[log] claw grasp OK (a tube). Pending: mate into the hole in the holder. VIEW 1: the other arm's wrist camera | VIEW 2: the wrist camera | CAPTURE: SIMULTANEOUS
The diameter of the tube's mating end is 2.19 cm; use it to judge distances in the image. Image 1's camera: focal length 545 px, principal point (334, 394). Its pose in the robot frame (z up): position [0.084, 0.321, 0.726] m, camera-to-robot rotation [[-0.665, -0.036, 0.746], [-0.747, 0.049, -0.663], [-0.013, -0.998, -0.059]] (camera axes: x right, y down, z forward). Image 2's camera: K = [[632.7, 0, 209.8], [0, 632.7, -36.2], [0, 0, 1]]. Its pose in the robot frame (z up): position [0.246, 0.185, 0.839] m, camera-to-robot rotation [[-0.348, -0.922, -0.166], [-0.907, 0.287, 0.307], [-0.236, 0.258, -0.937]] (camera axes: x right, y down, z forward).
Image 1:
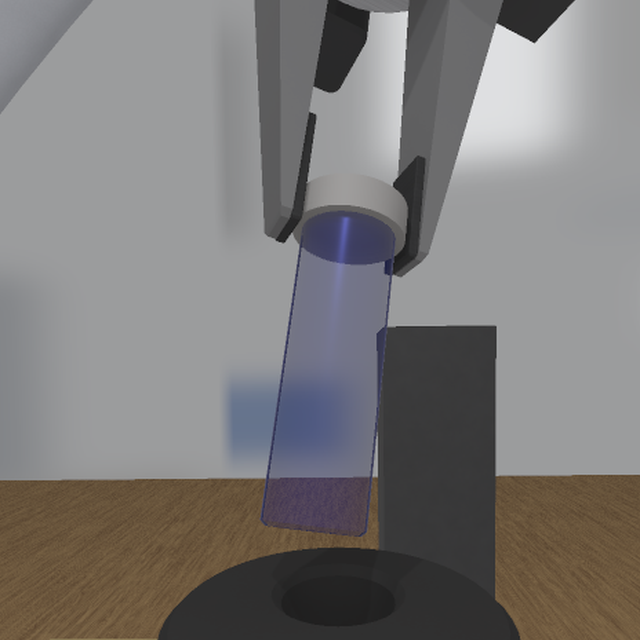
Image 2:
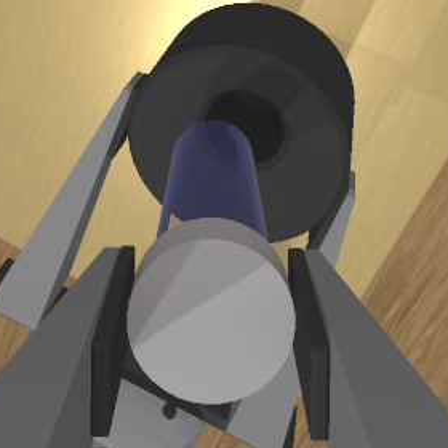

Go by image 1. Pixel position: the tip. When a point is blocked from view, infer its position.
(312, 531)

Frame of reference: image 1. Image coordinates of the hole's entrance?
(338, 591)

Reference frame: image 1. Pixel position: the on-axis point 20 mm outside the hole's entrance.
(337, 498)

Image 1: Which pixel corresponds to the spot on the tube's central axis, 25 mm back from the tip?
(327, 411)

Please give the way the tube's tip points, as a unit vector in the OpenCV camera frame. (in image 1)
[-0.11, 0.96, -0.24]

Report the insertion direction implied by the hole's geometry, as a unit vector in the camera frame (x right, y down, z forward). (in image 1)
[0.00, 0.99, 0.11]

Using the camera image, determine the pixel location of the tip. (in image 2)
(212, 158)

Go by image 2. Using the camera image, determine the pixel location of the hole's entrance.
(242, 132)

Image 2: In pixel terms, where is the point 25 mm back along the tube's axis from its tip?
(212, 195)

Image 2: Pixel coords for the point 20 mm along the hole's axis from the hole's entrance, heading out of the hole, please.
(227, 174)

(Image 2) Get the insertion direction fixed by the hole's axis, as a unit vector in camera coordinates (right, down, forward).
[0.24, -0.30, 0.92]

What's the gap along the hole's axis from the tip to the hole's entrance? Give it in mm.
14 mm

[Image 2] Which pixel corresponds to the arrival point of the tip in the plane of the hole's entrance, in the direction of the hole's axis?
(224, 130)

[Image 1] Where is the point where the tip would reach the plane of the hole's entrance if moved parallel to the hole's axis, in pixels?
(313, 596)

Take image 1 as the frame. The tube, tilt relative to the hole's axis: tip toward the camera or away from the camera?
toward

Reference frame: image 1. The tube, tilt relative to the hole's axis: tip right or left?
left

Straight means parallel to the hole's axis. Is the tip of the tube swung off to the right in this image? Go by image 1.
No.

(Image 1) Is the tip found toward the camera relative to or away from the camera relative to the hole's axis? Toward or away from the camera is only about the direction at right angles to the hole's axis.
toward

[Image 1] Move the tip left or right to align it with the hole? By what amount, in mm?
5 mm right

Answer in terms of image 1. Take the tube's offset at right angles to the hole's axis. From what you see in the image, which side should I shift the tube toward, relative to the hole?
The right

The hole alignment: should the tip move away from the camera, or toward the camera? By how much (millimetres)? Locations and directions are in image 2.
2 mm toward
